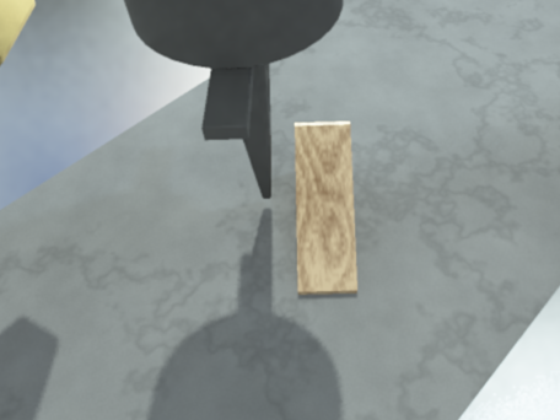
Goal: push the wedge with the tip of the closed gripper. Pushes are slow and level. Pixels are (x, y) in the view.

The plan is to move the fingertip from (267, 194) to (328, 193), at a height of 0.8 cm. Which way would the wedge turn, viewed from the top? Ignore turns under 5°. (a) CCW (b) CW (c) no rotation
b
